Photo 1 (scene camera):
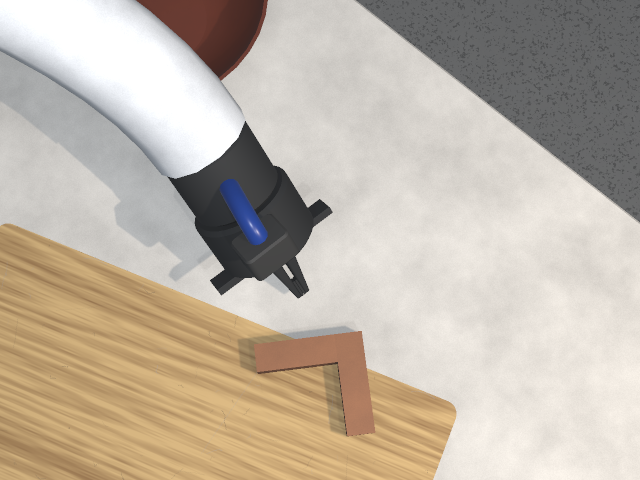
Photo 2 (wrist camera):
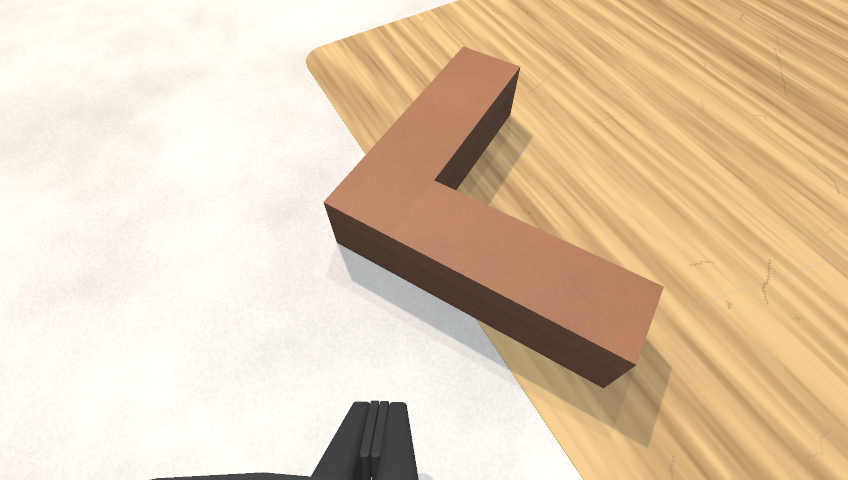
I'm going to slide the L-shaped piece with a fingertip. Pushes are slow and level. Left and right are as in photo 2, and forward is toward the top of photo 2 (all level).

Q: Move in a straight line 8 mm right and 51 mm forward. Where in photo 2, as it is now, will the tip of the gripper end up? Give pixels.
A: (419, 214)

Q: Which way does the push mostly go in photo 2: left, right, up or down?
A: up

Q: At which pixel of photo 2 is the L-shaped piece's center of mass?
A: (465, 202)

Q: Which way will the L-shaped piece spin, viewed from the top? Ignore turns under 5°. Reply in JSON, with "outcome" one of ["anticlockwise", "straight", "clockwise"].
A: {"outcome": "clockwise"}

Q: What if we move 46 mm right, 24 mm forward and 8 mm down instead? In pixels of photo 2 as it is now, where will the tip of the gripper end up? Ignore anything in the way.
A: (569, 319)
